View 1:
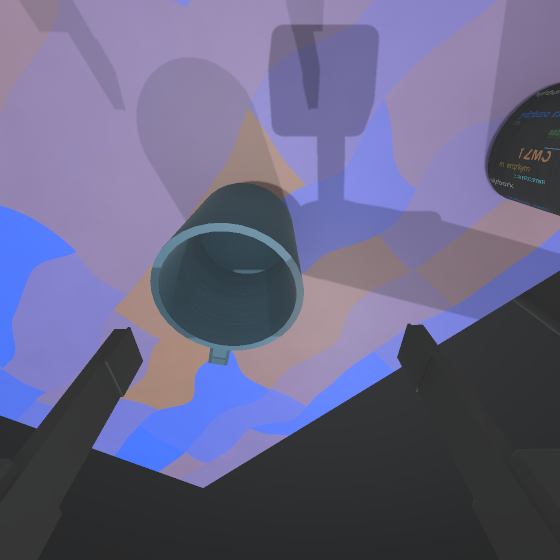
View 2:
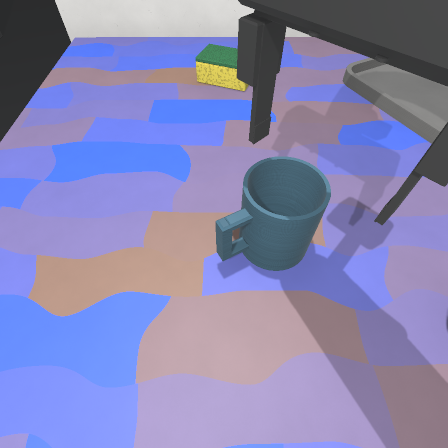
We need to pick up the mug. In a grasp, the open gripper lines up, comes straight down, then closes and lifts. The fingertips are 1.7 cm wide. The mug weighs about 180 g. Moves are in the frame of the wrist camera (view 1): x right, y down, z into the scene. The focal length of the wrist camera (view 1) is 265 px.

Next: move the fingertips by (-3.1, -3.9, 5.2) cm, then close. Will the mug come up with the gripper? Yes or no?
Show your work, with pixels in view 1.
Open fingertips: (132, 254) and (306, 252)
Their height above the table: 4.6 cm
Way in: clear.
The fingers overlap it by 3.6 cm from their tips.
Width at the pads: 7.0 cm
Once gripped, the pads press on it head-on.
Weight: about 180 g
Center of mass: (238, 262), 1.2 cm horizontally from the middle of where it's gripped
The pads can hold that.
Answer: Yes
